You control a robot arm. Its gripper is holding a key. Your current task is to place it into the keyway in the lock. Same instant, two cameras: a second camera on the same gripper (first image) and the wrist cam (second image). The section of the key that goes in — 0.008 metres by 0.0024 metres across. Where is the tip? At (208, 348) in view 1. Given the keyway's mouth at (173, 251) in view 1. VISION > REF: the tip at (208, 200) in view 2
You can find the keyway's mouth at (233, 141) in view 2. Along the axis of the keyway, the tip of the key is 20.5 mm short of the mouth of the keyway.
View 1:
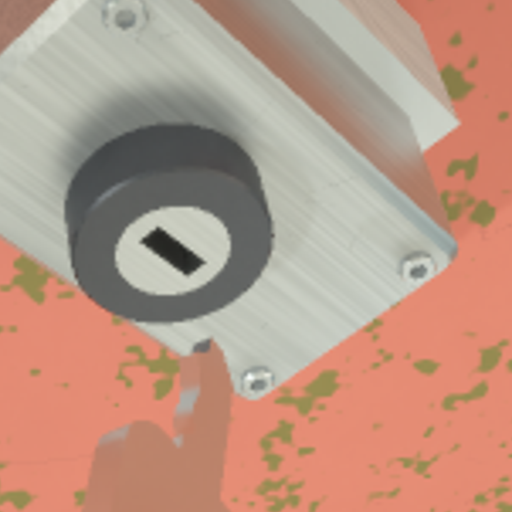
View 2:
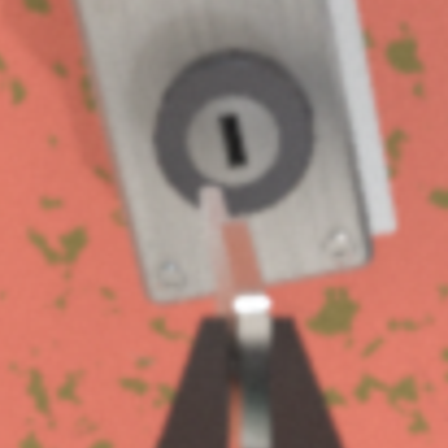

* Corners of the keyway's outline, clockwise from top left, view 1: (138, 241), (158, 225), (206, 261), (187, 276)
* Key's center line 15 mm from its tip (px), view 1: (194, 442)
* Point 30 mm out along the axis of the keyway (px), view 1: (210, 438)
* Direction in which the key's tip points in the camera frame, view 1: [0.11, -0.73, 0.67]
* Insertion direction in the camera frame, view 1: [-0.13, -0.79, 0.60]
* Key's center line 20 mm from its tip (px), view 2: (226, 277)
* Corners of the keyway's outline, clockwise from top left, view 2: (217, 116), (237, 111), (249, 165), (228, 169)
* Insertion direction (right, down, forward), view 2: [0.09, -0.39, 0.92]
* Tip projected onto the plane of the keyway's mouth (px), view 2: (213, 159)
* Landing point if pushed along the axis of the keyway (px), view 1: (182, 225)

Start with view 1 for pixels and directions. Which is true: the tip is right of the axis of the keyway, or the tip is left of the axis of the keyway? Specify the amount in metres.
0.0017 m right

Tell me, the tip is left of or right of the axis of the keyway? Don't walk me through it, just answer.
Right

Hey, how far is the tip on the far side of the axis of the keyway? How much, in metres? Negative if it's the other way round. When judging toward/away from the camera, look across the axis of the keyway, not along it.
-0.0038

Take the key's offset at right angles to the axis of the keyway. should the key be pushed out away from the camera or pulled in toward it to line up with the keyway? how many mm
pushed out away from the camera, 3.8 mm

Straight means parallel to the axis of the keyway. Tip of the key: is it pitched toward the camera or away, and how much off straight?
Away, 8°

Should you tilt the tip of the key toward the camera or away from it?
toward

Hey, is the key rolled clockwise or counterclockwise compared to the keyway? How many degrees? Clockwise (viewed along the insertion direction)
11° clockwise

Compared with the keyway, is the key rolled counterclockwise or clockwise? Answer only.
Clockwise

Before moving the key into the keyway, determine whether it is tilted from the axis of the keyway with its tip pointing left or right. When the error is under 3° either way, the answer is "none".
Right

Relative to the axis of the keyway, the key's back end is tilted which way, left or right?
Left

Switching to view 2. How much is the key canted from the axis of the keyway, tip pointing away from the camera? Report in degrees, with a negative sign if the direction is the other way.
-11
